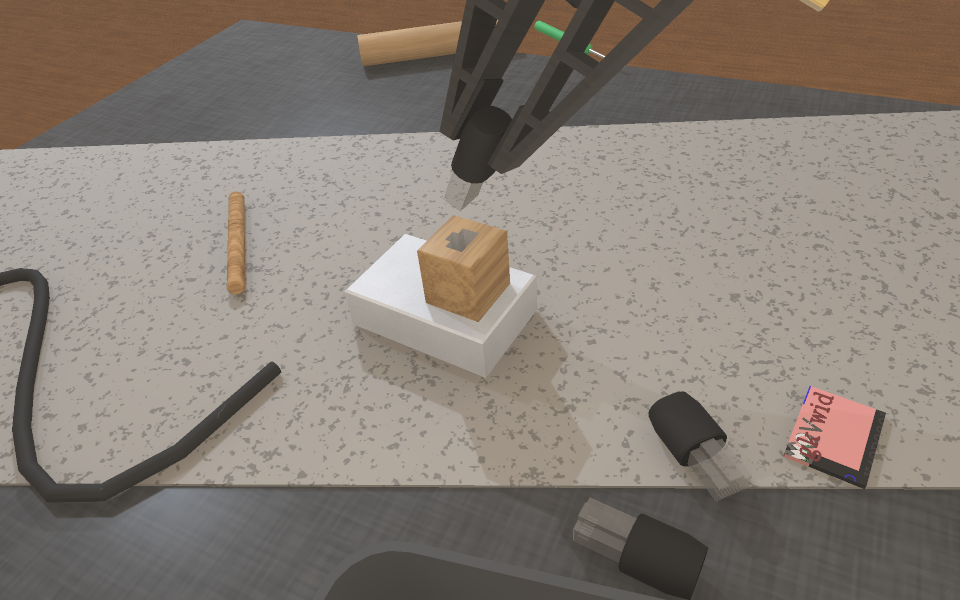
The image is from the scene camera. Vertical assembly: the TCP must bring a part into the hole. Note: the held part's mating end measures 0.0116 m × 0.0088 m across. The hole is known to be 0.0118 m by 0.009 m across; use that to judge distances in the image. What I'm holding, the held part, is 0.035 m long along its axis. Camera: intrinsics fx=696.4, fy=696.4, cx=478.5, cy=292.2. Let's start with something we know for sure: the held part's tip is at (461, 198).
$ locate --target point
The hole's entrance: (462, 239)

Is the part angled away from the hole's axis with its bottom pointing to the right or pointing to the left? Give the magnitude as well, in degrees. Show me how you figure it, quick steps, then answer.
Bottom at (461, 198)
30 mm back along its center line: (487, 132)
If it were straight, that would be at (452, 120)
The difference has a component of 32.6 px to the right
At about 3.15 px/mm, that's 32.6 / 3.15 = 10.3 mm
Its top leans asin(10.3 / 30) = 20° that way, so its bottom points to the left
Answer: left, 20°

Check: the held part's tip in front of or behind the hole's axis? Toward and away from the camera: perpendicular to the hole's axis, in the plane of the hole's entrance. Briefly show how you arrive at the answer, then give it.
Bottom at (461, 198), hole at (462, 239)
Gap along the axis ≈ 13.0 mm
Pushed straight in, it lands at (464, 228)
Its miss has a component of 11.0 px away from the viewer
Scale that way ≈ 1.68 px/mm
Offset = 11.0 / 1.68 = 6.5 mm
Answer: behind

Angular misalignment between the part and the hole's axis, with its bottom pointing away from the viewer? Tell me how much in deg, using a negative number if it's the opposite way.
12

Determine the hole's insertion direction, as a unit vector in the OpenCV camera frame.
[0.07, 0.74, 0.67]

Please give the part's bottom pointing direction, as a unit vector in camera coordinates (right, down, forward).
[-0.29, 0.59, 0.75]

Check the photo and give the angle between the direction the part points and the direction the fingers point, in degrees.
23°

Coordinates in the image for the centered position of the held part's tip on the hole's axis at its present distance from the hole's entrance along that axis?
(458, 209)
